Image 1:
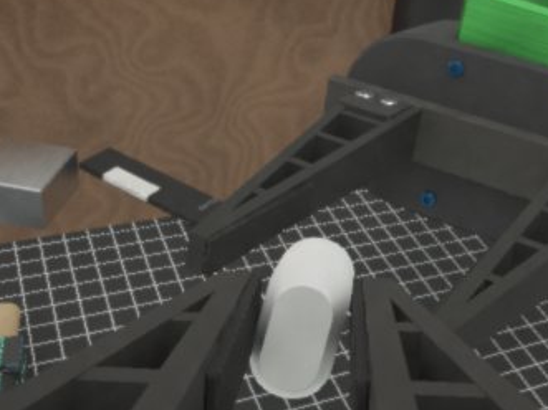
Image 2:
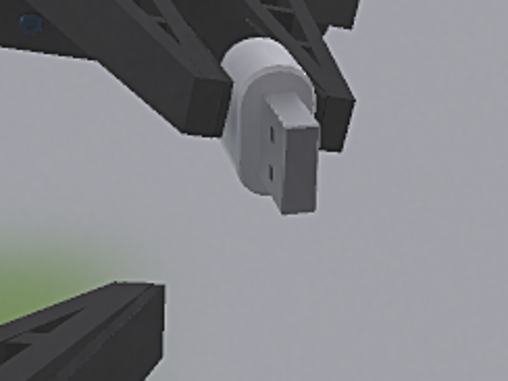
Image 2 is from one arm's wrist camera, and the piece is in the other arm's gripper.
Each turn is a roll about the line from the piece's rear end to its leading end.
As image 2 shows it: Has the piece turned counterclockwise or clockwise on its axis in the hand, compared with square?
counterclockwise
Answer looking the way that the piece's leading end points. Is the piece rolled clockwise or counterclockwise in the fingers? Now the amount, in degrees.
clockwise, 13°
